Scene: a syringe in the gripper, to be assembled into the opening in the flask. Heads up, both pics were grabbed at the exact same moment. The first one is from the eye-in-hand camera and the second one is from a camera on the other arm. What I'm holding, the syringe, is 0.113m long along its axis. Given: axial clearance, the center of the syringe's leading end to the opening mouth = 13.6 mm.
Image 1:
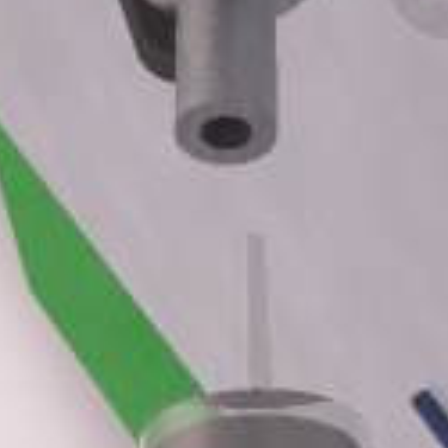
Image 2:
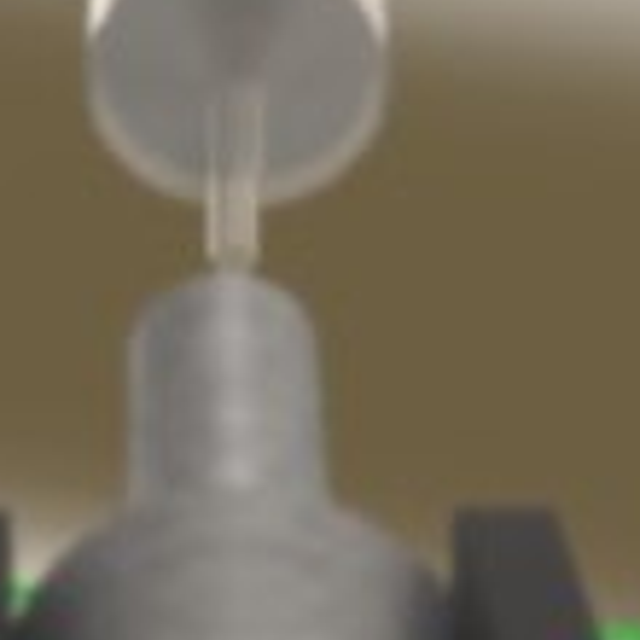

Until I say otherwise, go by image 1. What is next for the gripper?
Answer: Swing the syringe's rear end 2 deg toward the camera, pivoting on its leading end. Move the syringe 2.7 mm left and 1.5 mm toward the camera. Then push it straight in.
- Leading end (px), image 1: (251, 239)
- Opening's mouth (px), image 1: (226, 133)
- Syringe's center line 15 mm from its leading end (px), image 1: (254, 358)
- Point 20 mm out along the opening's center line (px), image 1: (226, 279)
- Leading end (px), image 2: (233, 261)
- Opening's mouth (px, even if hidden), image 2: (222, 350)
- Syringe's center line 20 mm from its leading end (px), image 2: (235, 111)
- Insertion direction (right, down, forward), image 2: [0.00, 0.43, -0.90]
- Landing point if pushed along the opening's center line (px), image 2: (238, 387)
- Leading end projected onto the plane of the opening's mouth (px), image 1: (250, 141)
